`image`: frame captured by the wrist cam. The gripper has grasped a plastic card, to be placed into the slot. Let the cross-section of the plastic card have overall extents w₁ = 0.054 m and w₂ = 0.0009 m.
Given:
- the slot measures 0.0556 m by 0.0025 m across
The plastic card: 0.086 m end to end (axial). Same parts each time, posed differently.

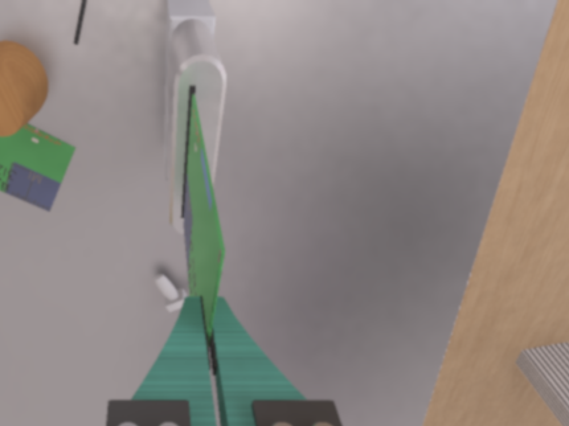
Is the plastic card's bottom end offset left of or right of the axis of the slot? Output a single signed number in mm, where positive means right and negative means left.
0
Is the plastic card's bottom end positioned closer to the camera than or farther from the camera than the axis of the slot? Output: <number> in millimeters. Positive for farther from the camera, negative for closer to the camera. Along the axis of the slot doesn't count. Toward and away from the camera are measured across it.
0
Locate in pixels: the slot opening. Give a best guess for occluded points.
(187, 160)
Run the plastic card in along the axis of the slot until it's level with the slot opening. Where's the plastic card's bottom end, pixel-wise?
(187, 160)

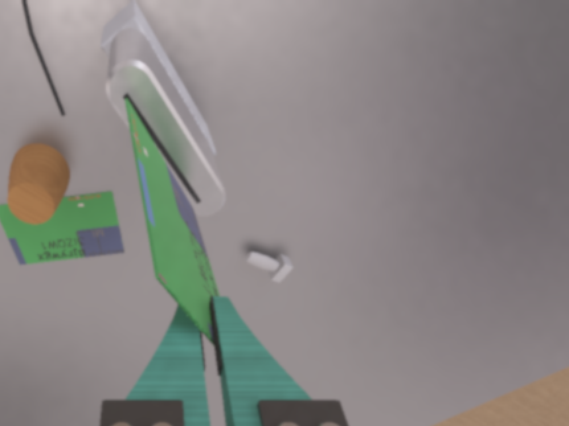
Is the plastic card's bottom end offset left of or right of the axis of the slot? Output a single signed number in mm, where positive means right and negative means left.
-1
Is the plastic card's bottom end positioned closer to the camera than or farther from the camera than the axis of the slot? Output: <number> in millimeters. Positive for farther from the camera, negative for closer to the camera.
-3
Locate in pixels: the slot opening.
(165, 154)
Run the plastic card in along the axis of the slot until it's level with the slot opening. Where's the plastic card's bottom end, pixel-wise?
(161, 147)

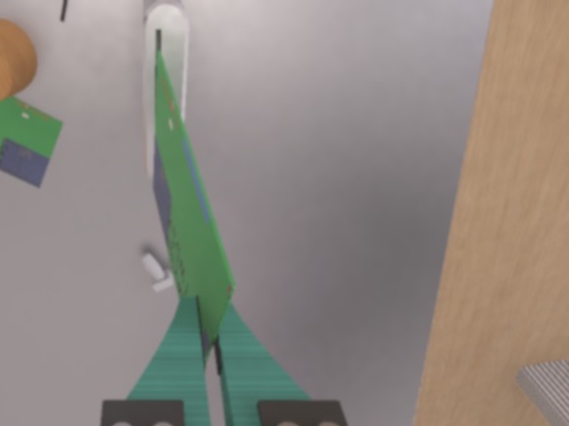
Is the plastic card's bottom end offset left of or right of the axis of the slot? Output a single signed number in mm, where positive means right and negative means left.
-1
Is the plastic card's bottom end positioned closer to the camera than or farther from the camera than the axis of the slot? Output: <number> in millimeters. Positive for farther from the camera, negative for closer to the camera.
-4
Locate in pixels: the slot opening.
(157, 105)
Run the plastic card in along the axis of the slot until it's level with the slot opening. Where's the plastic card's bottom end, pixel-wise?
(155, 94)

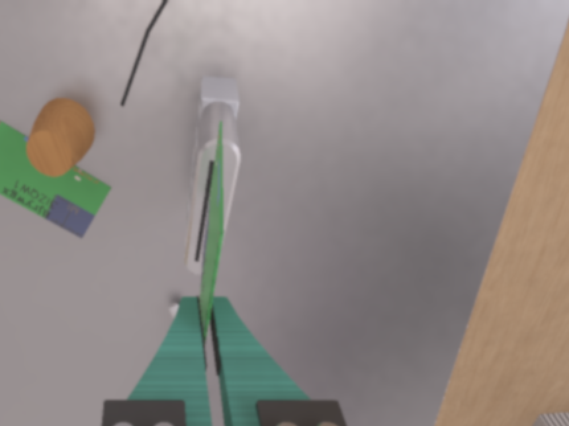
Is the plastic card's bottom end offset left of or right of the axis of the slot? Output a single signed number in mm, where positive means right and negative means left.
+3
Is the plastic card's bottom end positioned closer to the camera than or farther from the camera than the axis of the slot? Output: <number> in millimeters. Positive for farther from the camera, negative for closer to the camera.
-23
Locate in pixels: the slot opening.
(203, 216)
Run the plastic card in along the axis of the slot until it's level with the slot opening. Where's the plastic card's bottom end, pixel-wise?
(211, 169)

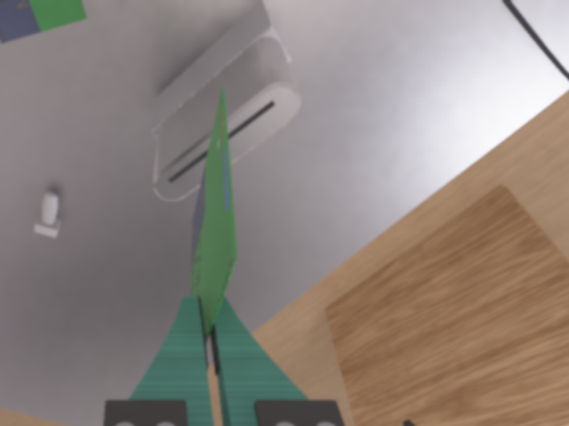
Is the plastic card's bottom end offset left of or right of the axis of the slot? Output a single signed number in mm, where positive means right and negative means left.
-5
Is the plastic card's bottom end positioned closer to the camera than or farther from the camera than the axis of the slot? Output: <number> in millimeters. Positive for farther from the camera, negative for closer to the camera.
-7
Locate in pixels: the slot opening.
(217, 145)
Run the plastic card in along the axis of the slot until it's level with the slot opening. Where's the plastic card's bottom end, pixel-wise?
(205, 130)

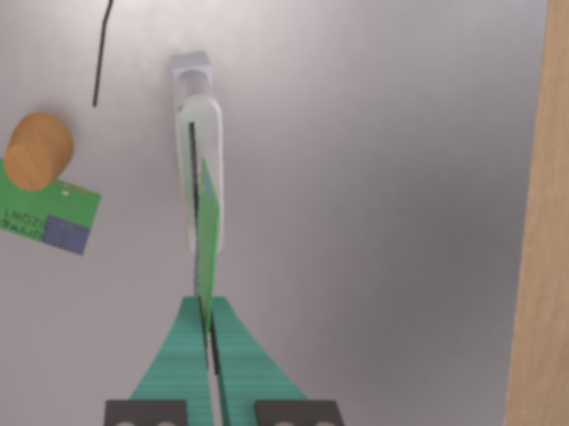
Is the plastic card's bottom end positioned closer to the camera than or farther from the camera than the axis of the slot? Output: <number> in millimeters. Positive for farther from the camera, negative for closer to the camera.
+9
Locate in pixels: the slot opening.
(195, 188)
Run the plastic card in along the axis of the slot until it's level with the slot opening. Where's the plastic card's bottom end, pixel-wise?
(196, 208)

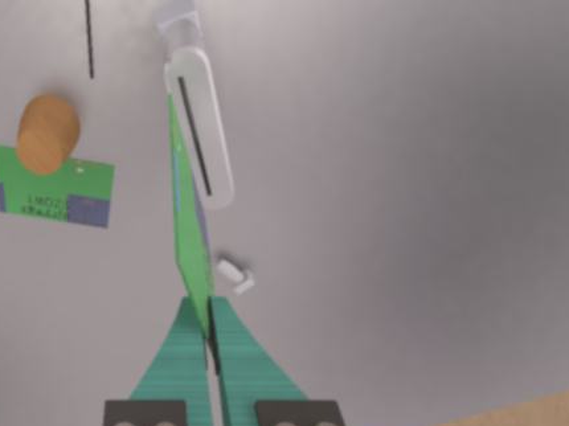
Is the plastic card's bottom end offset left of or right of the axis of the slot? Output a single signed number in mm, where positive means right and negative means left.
-4
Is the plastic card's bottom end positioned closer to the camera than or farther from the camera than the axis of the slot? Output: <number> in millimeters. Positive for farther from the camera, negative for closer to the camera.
-5
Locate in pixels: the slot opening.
(196, 142)
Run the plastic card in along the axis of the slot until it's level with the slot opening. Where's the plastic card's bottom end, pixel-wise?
(185, 133)

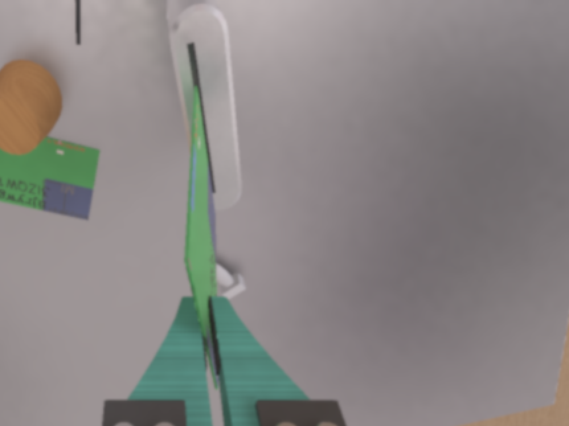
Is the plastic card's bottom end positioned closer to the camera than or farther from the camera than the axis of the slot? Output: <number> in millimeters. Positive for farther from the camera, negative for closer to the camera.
+11
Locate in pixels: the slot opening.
(203, 128)
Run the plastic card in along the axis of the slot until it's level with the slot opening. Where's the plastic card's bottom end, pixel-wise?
(205, 156)
